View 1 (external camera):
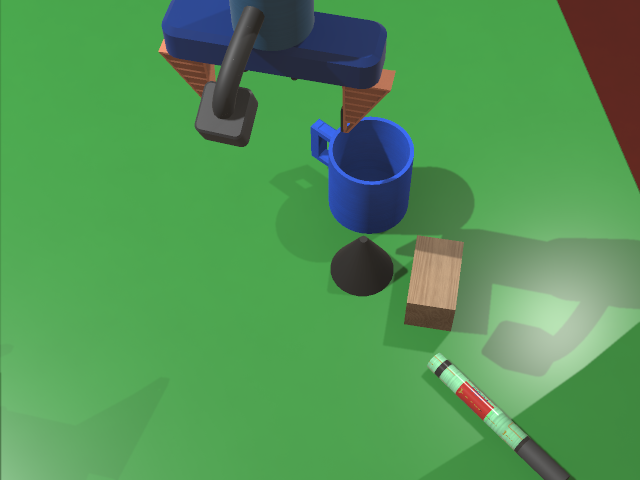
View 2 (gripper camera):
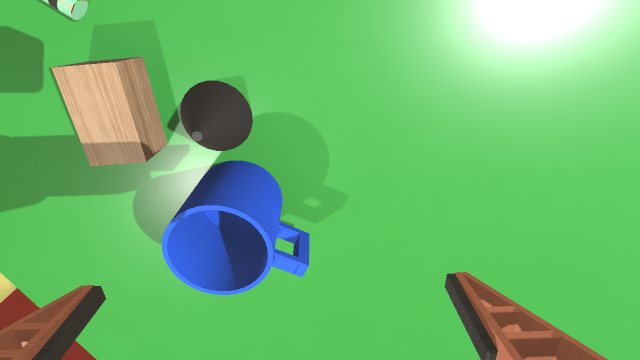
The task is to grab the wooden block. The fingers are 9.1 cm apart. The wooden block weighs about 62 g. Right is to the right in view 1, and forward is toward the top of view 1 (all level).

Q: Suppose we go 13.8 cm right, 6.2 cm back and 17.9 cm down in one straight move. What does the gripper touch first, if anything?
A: Nothing
